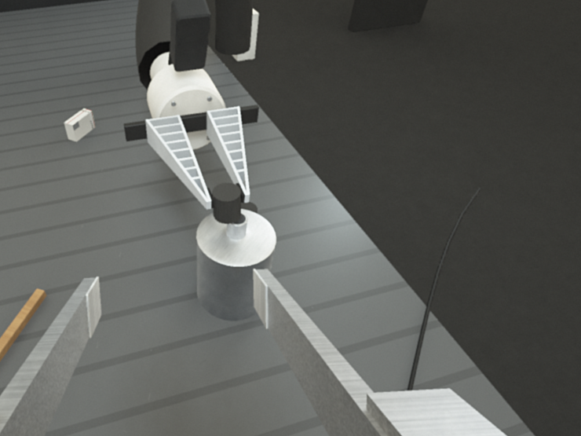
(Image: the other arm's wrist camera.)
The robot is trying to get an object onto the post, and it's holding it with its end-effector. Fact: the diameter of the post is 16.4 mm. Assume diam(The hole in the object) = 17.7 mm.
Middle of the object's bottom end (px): [227, 214]
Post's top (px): [237, 218]
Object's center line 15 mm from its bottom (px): [226, 200]
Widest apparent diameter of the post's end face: 21 px
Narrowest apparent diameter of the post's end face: 14 px
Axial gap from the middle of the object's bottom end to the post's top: 5 mm
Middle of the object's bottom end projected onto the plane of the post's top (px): [226, 219]
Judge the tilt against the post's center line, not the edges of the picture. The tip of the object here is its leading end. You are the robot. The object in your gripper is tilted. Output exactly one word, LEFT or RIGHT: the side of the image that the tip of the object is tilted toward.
RIGHT
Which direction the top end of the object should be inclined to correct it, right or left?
It should be inclined to the right.
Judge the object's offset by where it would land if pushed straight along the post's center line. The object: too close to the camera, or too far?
Too close
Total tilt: 3°
